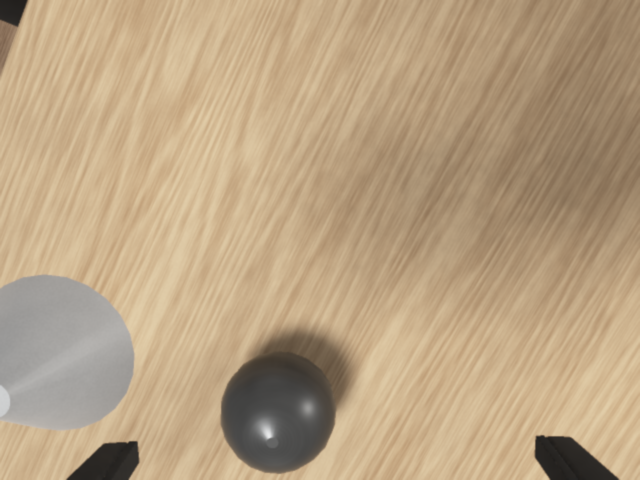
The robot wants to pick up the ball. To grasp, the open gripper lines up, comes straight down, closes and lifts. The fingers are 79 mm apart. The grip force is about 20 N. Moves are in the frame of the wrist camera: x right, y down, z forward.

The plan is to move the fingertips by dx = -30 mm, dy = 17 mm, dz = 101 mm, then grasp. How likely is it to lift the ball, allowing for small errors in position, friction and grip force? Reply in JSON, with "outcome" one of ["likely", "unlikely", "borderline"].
{"outcome": "likely"}

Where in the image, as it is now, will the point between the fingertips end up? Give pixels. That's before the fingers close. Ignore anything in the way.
(252, 385)

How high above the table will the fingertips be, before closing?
13 mm

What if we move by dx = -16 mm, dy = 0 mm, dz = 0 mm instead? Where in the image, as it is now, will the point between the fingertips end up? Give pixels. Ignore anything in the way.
(256, 448)

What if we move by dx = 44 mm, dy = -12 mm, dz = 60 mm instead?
(466, 332)
